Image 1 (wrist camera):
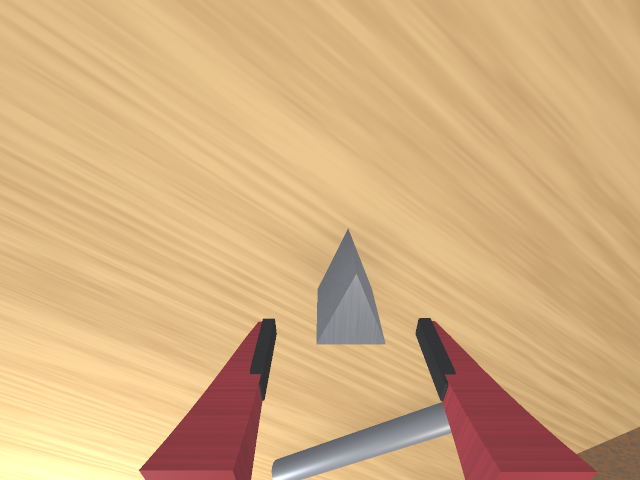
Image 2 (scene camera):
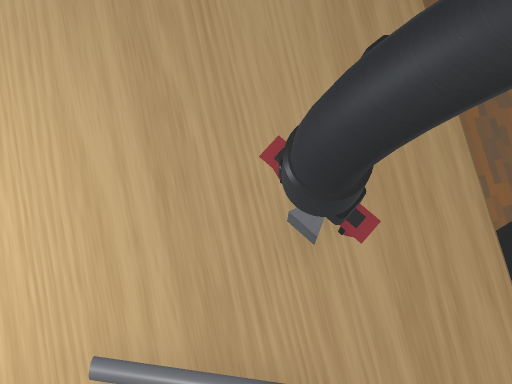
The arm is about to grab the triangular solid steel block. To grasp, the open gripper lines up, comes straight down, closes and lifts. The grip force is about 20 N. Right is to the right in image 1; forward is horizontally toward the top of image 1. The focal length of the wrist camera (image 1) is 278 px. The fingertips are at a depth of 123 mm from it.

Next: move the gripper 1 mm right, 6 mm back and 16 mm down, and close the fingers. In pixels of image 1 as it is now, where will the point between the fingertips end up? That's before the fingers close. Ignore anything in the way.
(344, 310)

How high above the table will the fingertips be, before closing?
33 mm

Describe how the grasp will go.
It's held firmly, and lifts cleanly.

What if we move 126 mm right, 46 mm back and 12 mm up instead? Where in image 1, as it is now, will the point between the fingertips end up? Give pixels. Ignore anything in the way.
(605, 415)
